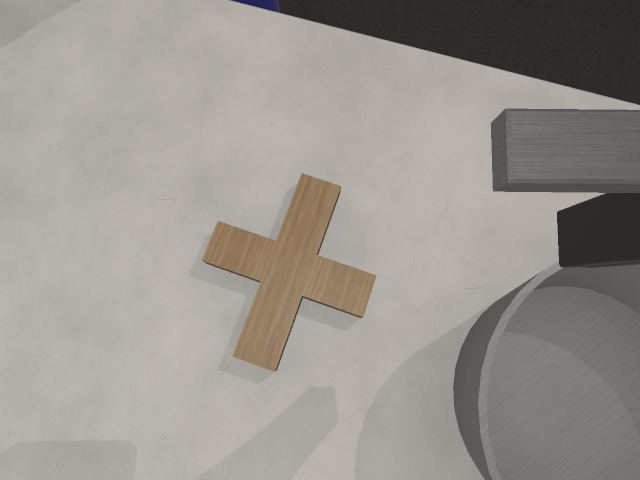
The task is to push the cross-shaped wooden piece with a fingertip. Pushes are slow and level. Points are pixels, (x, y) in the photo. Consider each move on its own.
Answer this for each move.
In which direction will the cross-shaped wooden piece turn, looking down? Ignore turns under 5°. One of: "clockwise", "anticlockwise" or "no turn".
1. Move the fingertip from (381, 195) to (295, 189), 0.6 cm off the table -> anticlockwise
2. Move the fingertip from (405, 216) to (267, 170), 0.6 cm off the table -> anticlockwise
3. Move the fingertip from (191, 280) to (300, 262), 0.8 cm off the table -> clockwise
